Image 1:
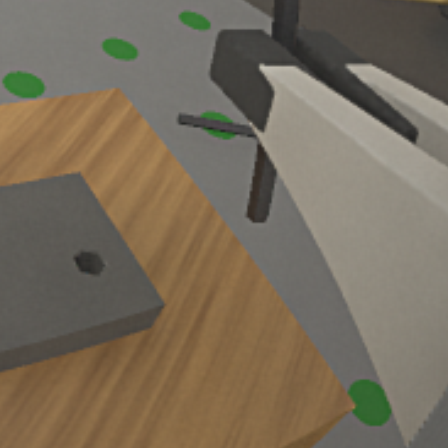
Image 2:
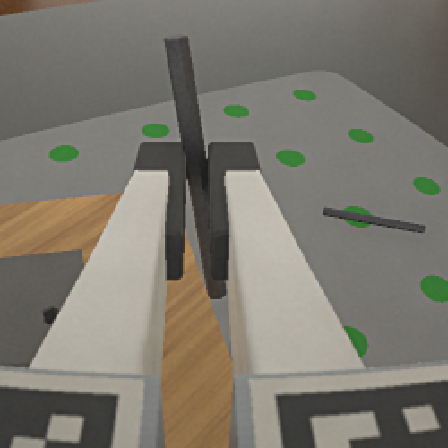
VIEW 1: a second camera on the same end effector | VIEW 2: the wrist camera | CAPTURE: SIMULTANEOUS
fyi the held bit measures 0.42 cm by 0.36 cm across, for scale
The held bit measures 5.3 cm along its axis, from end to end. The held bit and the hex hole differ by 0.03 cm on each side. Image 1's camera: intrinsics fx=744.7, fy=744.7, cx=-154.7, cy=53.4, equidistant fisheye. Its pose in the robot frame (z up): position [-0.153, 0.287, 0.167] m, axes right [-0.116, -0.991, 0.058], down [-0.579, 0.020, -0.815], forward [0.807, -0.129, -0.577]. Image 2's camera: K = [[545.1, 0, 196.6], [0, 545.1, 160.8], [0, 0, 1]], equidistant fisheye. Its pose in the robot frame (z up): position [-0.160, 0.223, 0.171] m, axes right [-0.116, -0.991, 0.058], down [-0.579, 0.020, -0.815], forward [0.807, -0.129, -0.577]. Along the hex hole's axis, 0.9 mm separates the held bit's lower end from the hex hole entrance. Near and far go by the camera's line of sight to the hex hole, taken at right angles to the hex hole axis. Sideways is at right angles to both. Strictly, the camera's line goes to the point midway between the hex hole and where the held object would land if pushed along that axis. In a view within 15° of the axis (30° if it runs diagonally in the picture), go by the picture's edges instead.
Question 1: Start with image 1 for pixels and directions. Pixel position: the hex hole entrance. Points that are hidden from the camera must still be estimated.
[90, 261]
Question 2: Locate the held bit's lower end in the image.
[256, 217]
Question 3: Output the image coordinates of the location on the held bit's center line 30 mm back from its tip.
[281, 56]
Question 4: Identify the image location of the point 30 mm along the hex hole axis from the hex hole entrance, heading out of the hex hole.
[155, 104]
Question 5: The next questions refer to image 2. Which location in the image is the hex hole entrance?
[53, 315]
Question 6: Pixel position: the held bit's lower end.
[217, 294]
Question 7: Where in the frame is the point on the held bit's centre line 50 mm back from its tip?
[178, 54]
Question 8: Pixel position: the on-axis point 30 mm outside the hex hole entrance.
[32, 199]
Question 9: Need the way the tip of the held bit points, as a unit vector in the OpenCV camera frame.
[0.14, 0.90, 0.41]
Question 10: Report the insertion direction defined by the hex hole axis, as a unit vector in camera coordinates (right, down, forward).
[-0.06, 0.81, 0.58]
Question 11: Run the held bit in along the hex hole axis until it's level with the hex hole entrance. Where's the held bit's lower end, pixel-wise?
[216, 297]
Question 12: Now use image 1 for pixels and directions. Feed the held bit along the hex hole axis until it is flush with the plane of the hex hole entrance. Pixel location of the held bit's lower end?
[254, 220]
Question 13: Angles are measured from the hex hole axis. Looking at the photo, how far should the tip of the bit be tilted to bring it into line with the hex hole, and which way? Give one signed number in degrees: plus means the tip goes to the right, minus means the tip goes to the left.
-15.8°
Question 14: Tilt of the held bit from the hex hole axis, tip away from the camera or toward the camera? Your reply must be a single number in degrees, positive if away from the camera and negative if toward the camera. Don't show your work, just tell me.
-1.0
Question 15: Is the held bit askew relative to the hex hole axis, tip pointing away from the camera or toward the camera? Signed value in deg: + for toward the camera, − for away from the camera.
1.0
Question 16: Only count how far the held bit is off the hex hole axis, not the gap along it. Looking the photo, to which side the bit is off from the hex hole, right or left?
Right
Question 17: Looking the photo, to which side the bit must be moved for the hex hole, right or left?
Left
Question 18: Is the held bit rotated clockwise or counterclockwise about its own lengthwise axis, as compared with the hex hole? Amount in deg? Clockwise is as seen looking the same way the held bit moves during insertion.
Counterclockwise, 2.5°
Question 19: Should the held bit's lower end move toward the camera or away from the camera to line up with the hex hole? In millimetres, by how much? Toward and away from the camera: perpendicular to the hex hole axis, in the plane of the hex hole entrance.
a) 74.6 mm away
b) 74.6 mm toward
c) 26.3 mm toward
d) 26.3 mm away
c
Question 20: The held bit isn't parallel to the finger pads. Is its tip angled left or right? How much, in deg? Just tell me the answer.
Right, 8.3°
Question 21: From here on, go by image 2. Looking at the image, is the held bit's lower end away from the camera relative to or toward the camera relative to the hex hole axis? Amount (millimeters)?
Away, 3.9 mm
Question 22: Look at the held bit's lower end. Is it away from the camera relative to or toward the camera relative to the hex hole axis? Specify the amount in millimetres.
Away, 3.9 mm
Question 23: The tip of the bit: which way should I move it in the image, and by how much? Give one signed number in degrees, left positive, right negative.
10.4°
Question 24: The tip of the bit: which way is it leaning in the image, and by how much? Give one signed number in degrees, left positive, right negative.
-10.4°
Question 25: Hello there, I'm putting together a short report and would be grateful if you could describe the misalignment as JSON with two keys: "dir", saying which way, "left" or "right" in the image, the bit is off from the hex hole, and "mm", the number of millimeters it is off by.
{"dir": "right", "mm": 33.3}
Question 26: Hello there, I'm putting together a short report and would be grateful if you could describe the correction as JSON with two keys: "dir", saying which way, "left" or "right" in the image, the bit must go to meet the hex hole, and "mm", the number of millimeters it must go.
{"dir": "left", "mm": 33.3}
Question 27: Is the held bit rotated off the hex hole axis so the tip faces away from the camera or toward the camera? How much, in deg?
Toward, 12.0°
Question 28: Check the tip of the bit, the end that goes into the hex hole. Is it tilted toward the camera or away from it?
Toward the camera
